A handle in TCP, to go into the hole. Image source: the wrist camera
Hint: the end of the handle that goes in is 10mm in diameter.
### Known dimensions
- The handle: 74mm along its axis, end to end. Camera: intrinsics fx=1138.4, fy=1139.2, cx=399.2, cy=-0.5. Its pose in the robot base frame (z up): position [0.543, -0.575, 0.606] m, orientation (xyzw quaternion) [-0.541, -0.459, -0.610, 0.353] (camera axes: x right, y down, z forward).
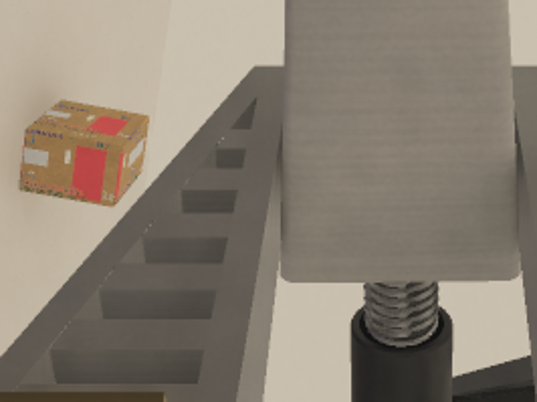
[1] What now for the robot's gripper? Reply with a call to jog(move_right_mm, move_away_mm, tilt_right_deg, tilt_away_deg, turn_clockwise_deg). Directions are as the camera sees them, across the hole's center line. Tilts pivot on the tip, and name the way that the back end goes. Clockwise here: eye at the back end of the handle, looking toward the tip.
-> jog(0.0, 1.5, 1, 5, 0)

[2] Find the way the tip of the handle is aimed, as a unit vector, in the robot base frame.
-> [0.98, 0.09, 0.17]

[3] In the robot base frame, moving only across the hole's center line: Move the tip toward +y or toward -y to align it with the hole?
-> +y

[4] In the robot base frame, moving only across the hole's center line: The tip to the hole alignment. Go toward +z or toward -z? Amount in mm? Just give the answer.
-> 0 mm

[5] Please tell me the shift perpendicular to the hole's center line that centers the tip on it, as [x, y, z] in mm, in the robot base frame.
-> [0.0, 1.5, -0.1]

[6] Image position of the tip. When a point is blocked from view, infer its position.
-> [401, 322]

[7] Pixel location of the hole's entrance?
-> [401, 322]

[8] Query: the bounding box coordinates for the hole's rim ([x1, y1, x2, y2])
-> [359, 298, 443, 348]

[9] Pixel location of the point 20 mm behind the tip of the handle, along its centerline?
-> [400, 195]

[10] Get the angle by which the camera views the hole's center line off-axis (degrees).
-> 55 degrees

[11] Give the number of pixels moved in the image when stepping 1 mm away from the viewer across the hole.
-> 4.5

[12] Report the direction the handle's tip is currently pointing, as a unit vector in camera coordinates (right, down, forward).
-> [0.01, 0.91, 0.42]

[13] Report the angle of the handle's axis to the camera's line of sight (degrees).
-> 50 degrees

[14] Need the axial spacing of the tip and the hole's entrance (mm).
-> 1 mm

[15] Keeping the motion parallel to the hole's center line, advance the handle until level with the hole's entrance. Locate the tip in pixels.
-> [401, 329]

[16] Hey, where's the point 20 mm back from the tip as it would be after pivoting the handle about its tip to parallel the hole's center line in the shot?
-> [401, 187]
